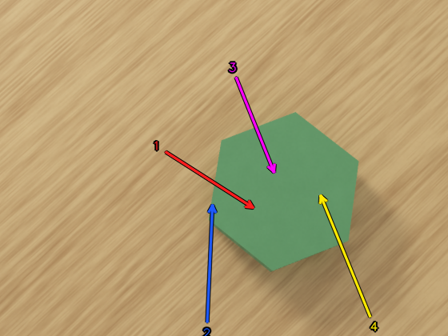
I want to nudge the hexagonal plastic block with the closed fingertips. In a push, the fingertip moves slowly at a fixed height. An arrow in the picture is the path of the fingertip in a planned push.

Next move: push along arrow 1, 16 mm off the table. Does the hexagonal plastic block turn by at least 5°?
Yes.
